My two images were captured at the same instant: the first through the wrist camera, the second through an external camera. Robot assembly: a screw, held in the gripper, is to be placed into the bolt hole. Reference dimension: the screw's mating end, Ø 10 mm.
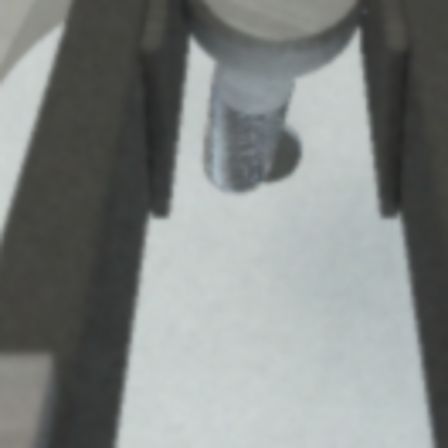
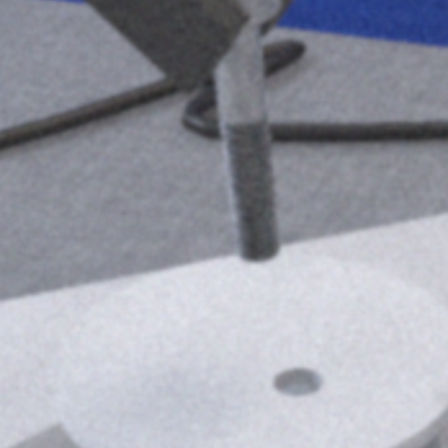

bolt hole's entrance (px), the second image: x=298, y=382
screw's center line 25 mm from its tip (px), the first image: x=249, y=100
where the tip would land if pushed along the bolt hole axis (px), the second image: x=266, y=362
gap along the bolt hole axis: 28 mm
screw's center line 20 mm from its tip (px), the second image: x=249, y=170

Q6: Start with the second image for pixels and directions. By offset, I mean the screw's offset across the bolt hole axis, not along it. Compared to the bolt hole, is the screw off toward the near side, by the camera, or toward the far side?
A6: Toward the far side, 9 mm.
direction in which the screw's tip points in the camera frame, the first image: [-0.09, 0.46, 0.89]
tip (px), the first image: x=236, y=162
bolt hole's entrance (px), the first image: x=268, y=149
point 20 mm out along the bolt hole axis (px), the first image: x=267, y=111

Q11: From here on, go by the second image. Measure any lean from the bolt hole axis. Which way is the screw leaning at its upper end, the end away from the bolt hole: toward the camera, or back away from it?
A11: Toward the camera

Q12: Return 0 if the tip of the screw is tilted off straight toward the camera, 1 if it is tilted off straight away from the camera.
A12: 1
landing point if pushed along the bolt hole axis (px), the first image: x=241, y=211
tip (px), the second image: x=258, y=251

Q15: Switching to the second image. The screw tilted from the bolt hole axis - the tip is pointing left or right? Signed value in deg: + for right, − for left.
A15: +1.4

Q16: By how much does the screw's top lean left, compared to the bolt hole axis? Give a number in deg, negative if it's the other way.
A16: +1.4
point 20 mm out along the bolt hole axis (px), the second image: x=293, y=303
